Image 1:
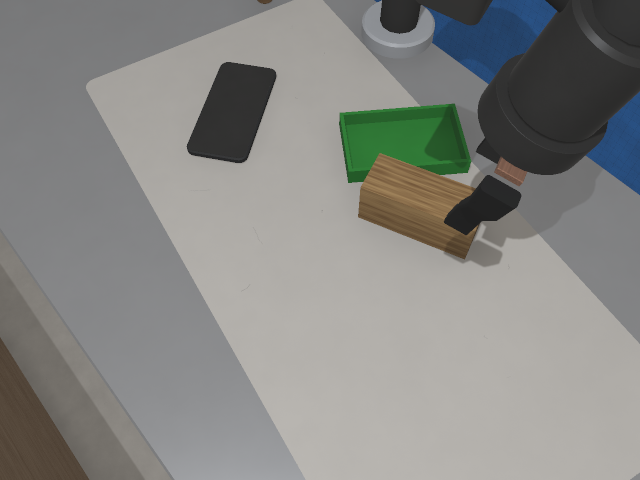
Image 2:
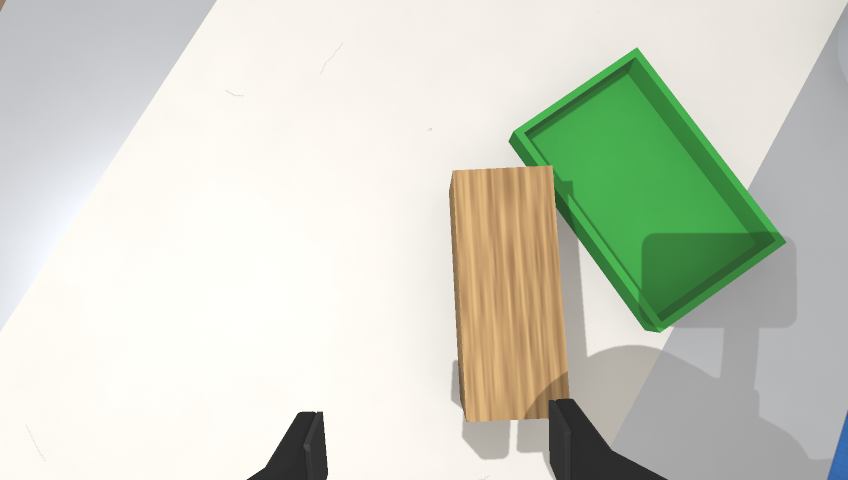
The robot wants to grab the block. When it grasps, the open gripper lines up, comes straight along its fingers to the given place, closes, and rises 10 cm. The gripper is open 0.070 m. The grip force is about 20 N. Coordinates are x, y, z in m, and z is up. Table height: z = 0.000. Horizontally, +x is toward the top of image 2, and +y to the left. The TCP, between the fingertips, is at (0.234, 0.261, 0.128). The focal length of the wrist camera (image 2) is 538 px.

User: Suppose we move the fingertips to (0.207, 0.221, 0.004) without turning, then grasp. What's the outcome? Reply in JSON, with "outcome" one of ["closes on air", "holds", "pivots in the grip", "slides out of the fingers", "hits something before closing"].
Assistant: {"outcome": "closes on air"}

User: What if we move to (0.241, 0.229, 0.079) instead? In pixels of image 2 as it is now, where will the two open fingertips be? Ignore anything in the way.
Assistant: (428, 392) and (601, 384)

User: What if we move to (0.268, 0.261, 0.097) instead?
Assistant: (342, 326) and (528, 317)

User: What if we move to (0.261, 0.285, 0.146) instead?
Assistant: (230, 364) and (475, 352)
